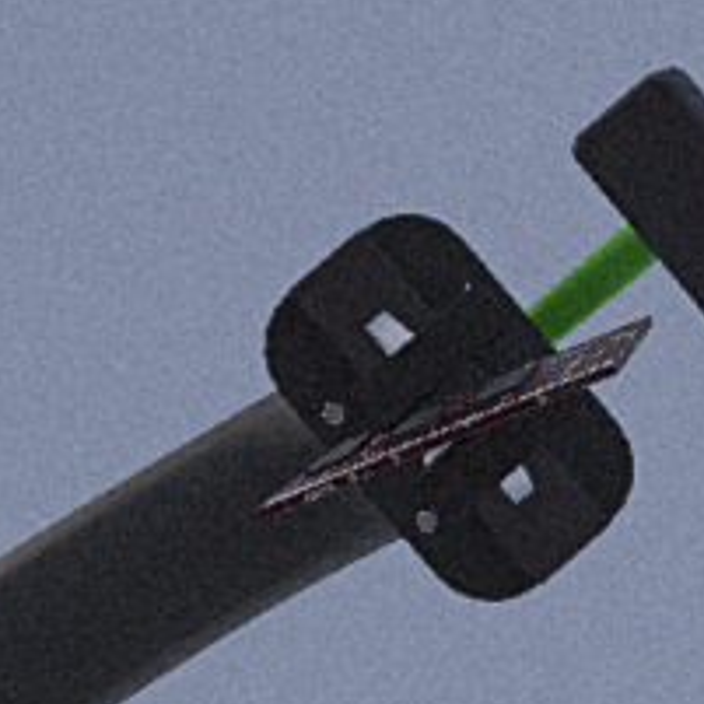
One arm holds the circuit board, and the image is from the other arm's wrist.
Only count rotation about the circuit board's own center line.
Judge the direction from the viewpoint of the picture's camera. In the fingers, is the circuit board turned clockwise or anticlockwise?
Clockwise
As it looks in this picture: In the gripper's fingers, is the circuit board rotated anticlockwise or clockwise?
Clockwise
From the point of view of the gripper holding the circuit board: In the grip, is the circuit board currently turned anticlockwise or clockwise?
Anticlockwise
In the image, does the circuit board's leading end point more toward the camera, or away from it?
Toward
